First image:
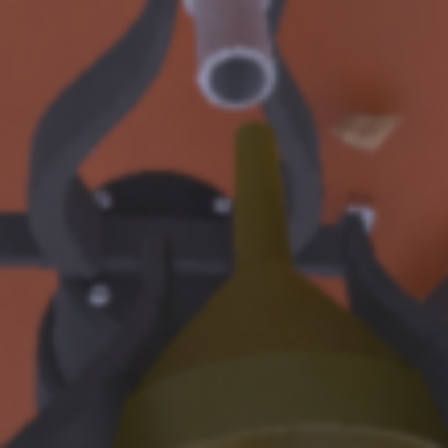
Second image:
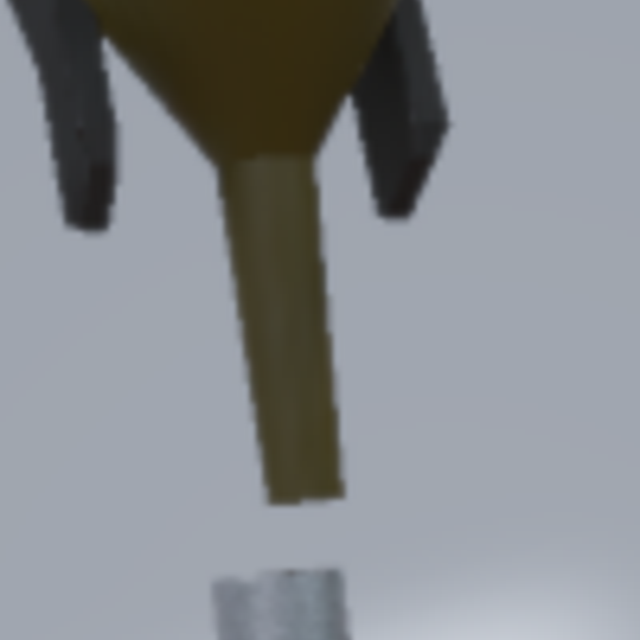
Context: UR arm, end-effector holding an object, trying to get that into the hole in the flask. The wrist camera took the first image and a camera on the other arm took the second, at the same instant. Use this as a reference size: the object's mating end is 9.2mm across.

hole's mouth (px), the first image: [237, 80]
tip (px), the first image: [254, 136]
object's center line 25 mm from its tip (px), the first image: [263, 249]
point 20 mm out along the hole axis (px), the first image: [247, 157]
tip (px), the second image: [306, 501]
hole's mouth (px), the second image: [276, 572]
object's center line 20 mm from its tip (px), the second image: [279, 281]
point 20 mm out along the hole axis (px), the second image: [254, 364]
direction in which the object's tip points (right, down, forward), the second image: [0.11, 0.98, 0.19]
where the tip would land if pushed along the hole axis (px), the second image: [313, 568]
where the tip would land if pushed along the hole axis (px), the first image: [251, 113]
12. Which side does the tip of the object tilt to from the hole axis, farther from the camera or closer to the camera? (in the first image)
closer
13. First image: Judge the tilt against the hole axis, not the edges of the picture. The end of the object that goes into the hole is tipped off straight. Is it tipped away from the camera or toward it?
toward
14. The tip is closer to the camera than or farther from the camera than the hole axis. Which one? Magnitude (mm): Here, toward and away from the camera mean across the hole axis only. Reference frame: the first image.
7.7 mm farther
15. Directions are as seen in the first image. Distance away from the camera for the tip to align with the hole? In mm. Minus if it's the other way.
-7.7
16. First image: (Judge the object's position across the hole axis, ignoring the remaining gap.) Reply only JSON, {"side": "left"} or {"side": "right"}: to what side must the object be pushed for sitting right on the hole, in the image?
{"side": "left"}
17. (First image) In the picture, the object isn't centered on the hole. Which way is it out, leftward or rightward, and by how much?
Rightward, 1.7 mm
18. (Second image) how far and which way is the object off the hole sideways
3.5 mm right
